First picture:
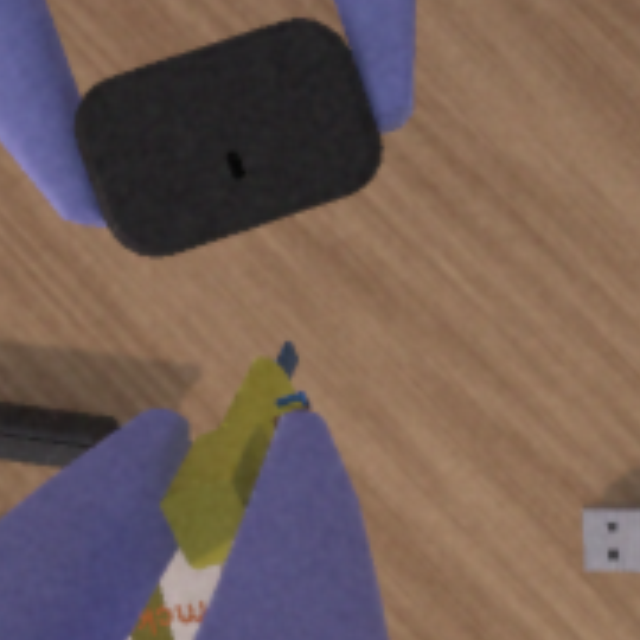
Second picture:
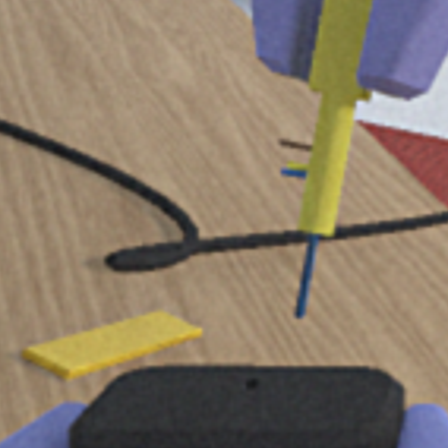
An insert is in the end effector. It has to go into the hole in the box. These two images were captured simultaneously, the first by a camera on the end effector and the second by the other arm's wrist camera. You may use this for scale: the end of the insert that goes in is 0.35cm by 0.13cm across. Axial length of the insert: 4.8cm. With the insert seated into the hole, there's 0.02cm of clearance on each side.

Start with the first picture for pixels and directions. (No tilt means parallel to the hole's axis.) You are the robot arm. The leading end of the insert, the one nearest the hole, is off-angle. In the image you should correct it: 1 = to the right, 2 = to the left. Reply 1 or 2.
2

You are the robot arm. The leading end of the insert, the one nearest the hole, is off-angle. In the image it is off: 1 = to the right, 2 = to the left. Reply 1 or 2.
1

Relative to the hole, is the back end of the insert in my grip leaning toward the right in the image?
No

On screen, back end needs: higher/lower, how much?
Higher, 16°

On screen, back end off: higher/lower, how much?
Lower, 16°

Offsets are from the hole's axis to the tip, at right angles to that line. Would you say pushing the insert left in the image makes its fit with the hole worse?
No

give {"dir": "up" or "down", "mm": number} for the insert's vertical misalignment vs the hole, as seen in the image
{"dir": "down", "mm": 25.4}
